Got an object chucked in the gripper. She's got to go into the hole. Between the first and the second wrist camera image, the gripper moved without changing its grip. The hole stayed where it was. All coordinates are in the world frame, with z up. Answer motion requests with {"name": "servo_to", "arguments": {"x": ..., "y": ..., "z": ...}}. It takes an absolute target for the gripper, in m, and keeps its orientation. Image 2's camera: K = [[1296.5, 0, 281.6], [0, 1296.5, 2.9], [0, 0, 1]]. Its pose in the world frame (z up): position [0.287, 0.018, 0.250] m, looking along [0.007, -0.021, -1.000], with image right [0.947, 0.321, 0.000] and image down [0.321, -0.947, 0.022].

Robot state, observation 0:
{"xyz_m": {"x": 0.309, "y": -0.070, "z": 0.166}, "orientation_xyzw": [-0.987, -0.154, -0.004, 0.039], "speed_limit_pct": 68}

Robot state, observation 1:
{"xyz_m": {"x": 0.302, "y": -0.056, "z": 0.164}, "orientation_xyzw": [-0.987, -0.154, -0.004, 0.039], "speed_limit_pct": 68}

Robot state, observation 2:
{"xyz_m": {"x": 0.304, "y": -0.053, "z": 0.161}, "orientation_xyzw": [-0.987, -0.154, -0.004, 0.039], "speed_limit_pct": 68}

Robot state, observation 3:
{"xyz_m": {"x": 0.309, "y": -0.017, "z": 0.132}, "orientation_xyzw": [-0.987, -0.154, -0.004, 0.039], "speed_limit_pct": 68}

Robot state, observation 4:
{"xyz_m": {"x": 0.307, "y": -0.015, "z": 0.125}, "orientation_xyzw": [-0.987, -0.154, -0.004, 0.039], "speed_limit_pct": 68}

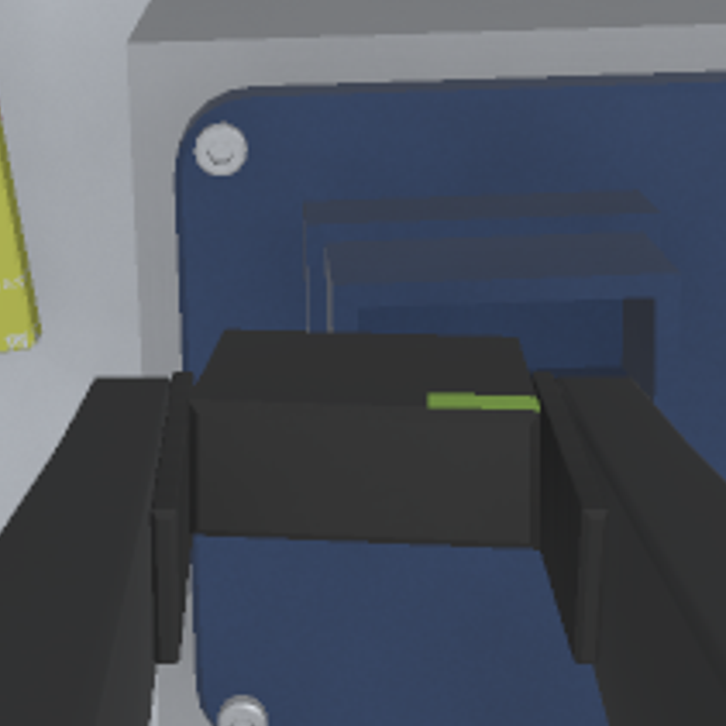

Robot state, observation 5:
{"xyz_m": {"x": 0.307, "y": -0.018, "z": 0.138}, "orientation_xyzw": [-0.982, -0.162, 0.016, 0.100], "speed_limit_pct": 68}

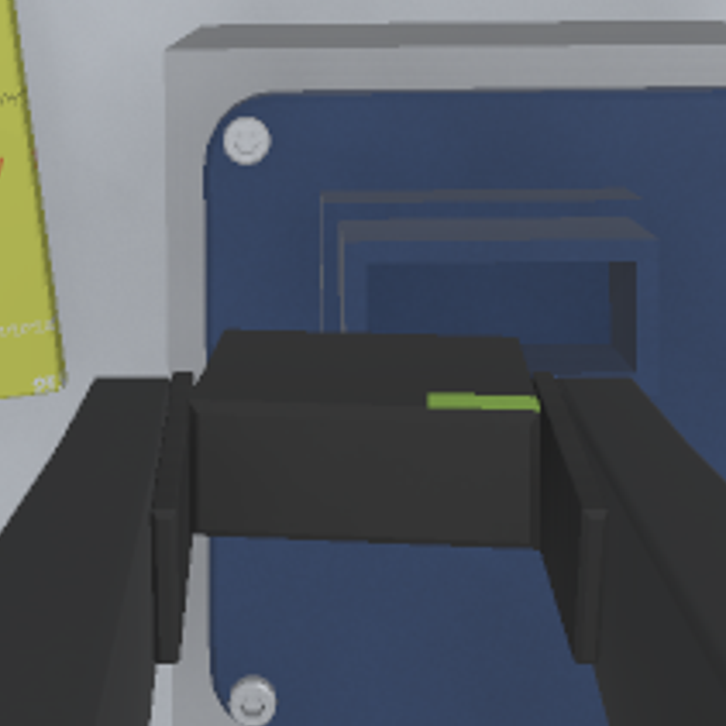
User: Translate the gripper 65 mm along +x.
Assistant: {"name": "servo_to", "arguments": {"x": 0.372, "y": -0.018, "z": 0.138}}
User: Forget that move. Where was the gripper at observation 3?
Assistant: {"x": 0.309, "y": -0.017, "z": 0.132}
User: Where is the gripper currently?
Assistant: {"x": 0.307, "y": -0.018, "z": 0.138}
